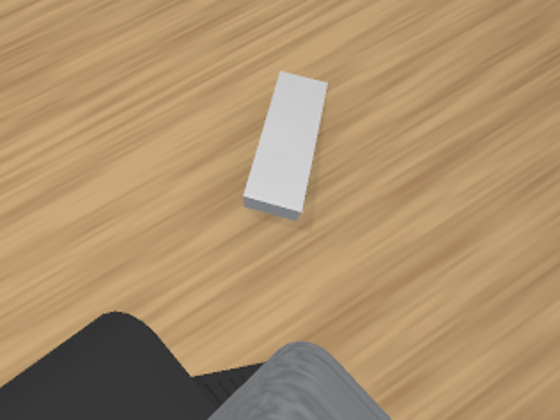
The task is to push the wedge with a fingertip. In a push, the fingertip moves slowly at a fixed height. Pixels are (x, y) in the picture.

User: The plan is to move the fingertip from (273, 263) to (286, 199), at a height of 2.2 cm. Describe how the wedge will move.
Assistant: It slides along with almost no turn.
